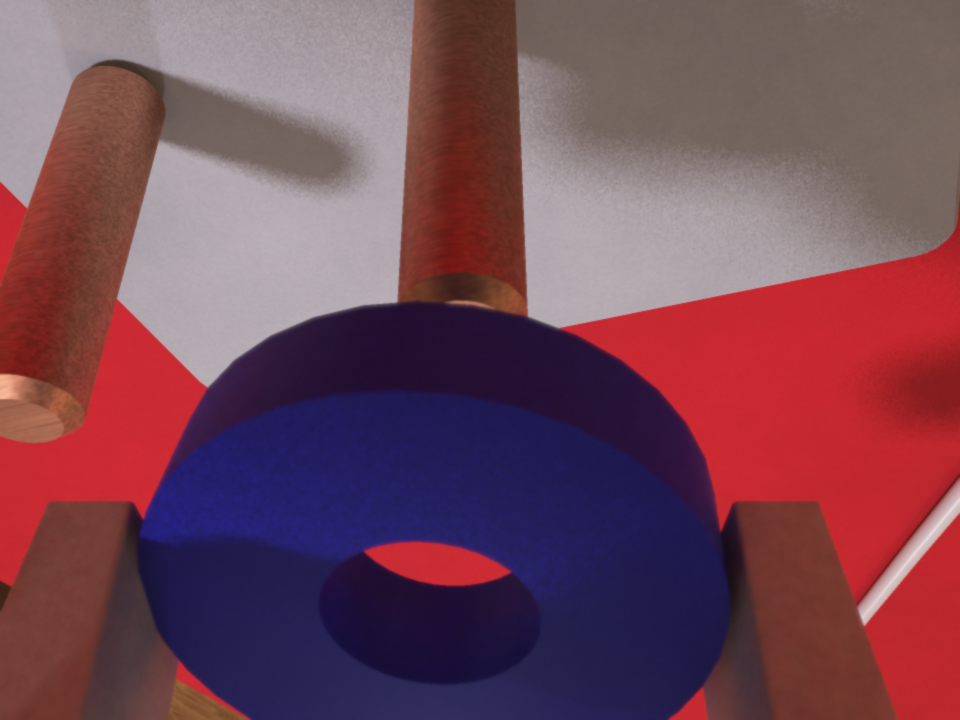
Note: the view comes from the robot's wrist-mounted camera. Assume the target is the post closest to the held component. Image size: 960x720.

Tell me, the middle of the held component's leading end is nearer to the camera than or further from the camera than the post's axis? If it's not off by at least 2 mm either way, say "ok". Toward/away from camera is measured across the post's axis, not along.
nearer

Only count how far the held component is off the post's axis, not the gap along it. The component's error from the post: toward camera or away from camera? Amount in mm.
Toward camera, 7.6 mm.

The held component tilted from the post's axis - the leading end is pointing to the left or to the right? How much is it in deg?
5.2 degrees right

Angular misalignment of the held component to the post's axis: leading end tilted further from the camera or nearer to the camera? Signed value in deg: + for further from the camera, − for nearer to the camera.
16.6

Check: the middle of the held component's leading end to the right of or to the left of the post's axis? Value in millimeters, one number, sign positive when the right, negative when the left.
-1.5

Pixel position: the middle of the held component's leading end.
(443, 519)

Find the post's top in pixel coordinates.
(462, 330)

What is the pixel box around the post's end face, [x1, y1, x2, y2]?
[415, 300, 509, 357]

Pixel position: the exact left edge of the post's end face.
(415, 329)

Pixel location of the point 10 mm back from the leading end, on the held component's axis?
(429, 617)

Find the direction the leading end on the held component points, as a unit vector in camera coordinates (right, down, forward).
[0.08, -0.61, 0.78]

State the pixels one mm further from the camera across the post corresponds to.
5.8

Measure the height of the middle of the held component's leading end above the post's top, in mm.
25.5

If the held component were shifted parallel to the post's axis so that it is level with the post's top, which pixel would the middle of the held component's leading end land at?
(448, 282)

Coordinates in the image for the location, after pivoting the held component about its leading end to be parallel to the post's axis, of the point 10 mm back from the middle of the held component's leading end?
(441, 637)
